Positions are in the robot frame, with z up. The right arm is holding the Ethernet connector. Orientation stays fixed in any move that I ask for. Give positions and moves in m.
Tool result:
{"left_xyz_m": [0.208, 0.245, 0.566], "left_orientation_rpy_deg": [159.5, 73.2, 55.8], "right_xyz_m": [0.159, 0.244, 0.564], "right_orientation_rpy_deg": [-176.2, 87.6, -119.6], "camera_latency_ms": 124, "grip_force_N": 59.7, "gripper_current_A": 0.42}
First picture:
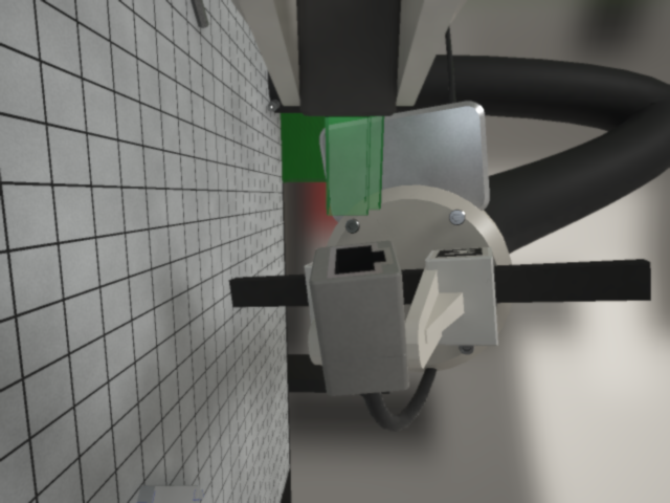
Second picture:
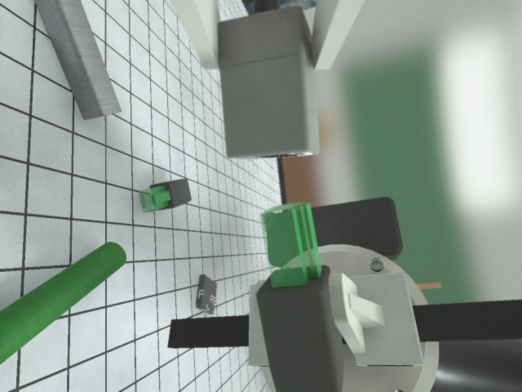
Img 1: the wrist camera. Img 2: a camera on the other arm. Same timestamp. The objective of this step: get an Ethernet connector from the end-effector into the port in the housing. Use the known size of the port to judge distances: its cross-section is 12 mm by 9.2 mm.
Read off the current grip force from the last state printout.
59.7 N
